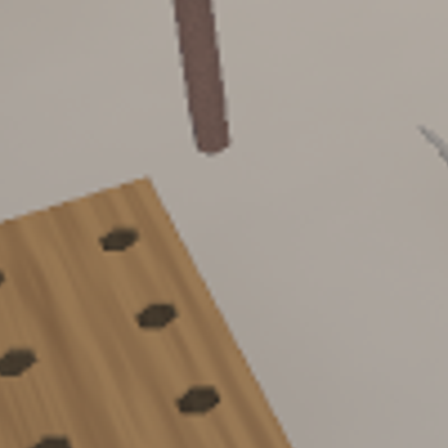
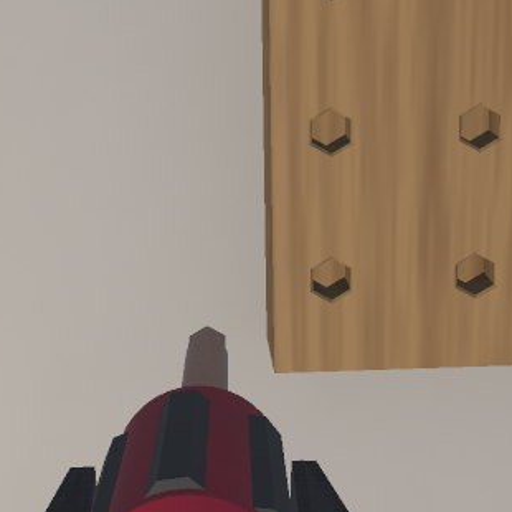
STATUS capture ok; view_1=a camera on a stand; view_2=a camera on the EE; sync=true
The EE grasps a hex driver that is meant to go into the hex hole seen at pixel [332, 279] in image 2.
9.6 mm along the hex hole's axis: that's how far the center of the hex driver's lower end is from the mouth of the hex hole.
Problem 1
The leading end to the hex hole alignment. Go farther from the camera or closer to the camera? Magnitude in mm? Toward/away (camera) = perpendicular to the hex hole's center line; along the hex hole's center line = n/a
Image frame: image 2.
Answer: 4.7 mm closer
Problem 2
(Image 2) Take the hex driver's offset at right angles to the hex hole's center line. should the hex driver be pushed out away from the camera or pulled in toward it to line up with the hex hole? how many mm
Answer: pulled in toward the camera, 4.7 mm
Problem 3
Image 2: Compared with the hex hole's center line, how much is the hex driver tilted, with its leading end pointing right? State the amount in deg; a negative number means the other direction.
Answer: 1
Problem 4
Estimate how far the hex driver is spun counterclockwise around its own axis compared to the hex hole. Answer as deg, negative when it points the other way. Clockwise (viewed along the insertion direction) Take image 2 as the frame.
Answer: 0
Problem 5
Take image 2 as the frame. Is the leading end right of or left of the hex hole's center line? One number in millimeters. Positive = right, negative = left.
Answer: -28.8
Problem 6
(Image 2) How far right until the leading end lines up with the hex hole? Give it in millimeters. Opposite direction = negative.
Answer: 28.8
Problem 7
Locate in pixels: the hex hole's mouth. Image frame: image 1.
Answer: (118, 238)
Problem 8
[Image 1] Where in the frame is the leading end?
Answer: (212, 145)
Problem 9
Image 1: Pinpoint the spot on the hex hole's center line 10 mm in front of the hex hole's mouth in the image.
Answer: (109, 201)
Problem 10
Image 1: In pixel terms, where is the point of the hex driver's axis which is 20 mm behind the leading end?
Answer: (202, 74)
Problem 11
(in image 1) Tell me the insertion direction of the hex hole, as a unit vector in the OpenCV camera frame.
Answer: [0.12, 0.84, 0.54]
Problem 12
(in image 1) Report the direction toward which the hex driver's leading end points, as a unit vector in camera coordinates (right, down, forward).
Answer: [0.05, 0.80, 0.60]
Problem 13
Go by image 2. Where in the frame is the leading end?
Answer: (207, 344)
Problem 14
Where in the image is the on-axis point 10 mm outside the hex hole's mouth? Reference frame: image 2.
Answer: (337, 293)
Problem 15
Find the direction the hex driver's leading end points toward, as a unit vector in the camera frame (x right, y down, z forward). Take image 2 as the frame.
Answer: [0.02, -0.17, 0.98]
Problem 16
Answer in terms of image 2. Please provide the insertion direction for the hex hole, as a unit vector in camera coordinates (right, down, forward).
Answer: [-0.02, -0.26, 0.96]
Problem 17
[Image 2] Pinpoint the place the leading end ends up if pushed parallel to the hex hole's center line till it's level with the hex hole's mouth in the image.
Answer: (206, 330)
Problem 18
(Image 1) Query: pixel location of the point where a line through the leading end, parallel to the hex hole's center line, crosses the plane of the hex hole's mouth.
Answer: (219, 179)
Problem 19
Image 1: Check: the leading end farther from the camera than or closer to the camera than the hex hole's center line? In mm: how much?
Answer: 14.4 mm farther
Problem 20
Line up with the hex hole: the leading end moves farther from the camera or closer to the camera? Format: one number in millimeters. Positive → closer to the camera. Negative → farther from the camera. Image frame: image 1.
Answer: 14.4
